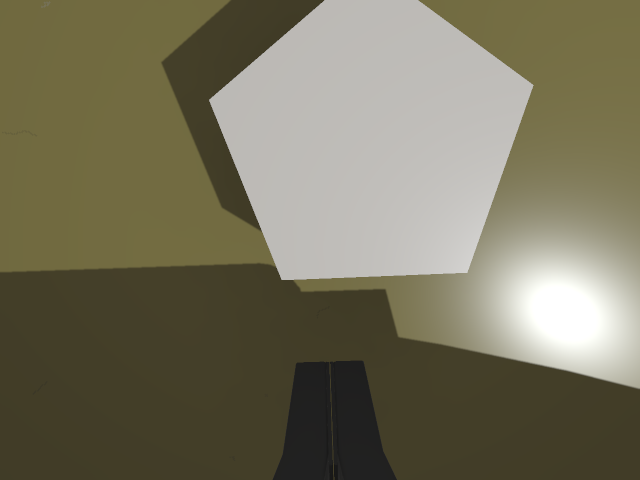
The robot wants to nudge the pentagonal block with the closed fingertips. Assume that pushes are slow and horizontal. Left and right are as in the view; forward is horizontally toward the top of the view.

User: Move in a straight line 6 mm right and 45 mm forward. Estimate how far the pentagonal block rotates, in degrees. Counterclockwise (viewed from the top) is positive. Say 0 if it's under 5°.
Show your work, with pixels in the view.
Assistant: The push goes from (330, 381) to (357, 197).
In the view, it goes mostly up.
The center of mass is at (364, 147).
The push's line passes through the center of mass.
Pushing up, through the center of mass, slides it with almost no turn.
Answer: 0
